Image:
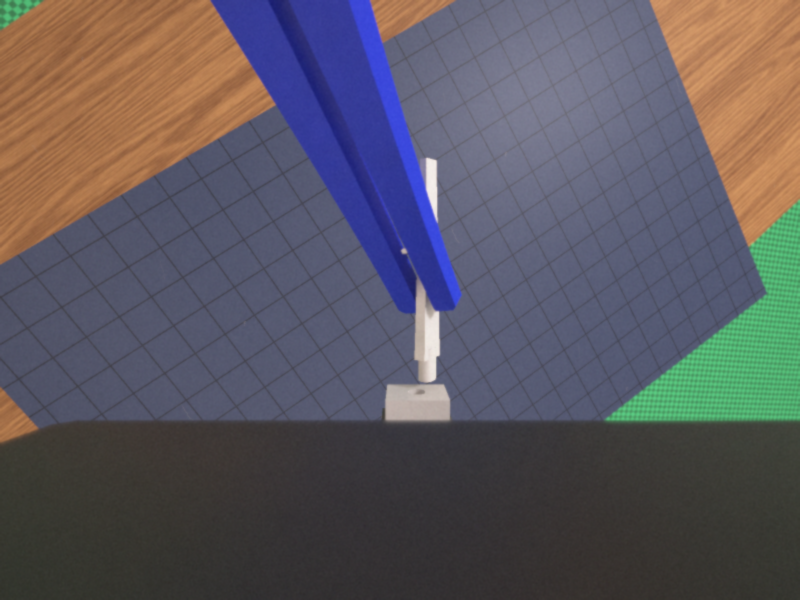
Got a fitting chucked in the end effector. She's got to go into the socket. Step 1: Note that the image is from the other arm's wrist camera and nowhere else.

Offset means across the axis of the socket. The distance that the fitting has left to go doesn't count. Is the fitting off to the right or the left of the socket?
It's off to the right.
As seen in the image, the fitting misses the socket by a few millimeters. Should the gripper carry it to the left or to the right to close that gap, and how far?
To the left, 3 mm
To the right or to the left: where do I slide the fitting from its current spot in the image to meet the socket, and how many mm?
To the left, 3 mm
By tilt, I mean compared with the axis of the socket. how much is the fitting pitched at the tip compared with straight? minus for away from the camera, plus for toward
-4°
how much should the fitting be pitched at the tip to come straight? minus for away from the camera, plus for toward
+4°
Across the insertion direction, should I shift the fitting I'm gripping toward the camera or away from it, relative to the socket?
I should shift it toward the camera.
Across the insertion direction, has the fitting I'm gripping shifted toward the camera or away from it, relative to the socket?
It has shifted away from the camera.
